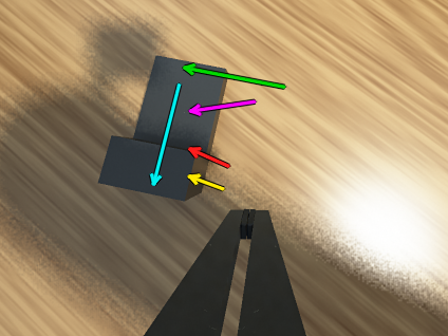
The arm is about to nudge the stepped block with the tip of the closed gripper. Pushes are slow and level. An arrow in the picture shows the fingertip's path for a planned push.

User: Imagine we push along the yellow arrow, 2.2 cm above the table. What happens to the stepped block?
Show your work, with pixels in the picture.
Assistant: The push goes from (223, 188) to (189, 176).
In the picture, it goes mostly left.
The center of mass is at (170, 138).
The push's line passes below the center of mass.
Pushing left, below the center of mass, turns it clockwise.
Answer: It slides, and turns clockwise by about 15° (seen from above).
